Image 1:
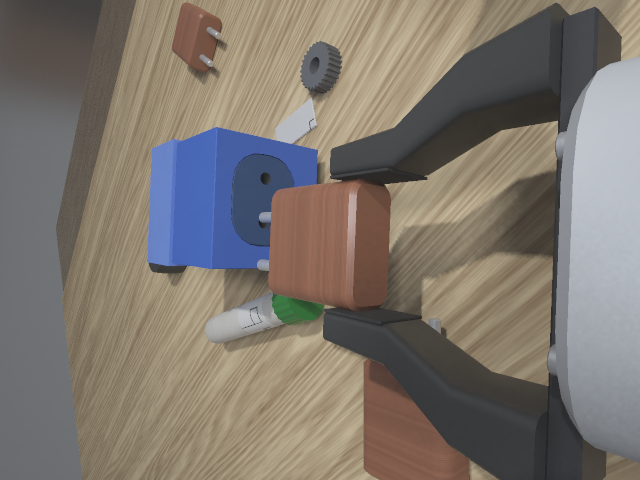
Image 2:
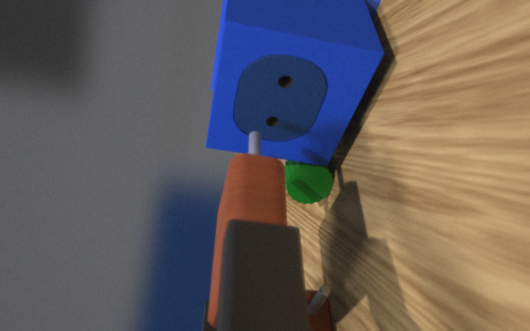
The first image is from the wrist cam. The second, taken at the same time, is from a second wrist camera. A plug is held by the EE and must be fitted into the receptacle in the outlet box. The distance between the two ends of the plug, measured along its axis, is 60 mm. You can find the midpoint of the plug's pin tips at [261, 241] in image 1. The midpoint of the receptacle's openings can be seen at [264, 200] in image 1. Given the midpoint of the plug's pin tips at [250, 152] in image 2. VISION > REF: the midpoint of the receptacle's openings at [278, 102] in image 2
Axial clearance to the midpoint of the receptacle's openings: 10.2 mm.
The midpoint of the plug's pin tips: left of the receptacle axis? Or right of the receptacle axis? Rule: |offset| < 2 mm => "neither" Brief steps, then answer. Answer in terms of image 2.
Tip at [250, 152], receptacle at [278, 102]
Gap along the axis ≈ 10.2 mm
Pushed straight in, it lands at [250, 134]
Its miss has a component of 28.0 px left
Scale that way ≈ 2.62 px/mm
Offset = 28.0 / 2.62 = 10.7 mm
Final answer: left

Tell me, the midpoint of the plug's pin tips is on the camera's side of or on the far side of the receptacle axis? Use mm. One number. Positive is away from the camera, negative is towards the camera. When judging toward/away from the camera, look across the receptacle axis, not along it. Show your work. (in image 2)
Image 2: tip at [250, 152], receptacle at [278, 102]
Image 1: tip at [261, 241], receptacle at [264, 200]
Let g be the gap along the axis, d the offset away from image 2's camera, and s the offset to the right in image 2
s ≈ -10.7 mm
In image 2 it looks 18.1 mm out along the axis: 0.63 g + 0.78 d + 0.05 s = 18.1
In image 1 it looks 16.1 mm across the axis (down is positive): 1.0 d - 0.04 s = 16.1
Solving: g = 10.2 mm, d = 15.7 mm
Final answer: 15.7

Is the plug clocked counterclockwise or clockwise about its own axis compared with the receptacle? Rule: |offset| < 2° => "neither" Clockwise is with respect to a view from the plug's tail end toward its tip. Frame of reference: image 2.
neither
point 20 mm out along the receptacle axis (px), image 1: [292, 197]
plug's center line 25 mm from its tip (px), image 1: [299, 242]
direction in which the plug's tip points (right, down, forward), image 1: [-0.65, -0.02, 0.76]
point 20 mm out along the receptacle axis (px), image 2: [280, 141]
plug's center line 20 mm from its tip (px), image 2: [248, 194]
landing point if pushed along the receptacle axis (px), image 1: [248, 240]

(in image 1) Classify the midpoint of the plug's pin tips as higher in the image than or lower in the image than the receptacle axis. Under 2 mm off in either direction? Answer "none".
lower

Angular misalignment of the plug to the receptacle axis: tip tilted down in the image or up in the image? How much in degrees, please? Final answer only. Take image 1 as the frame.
0°
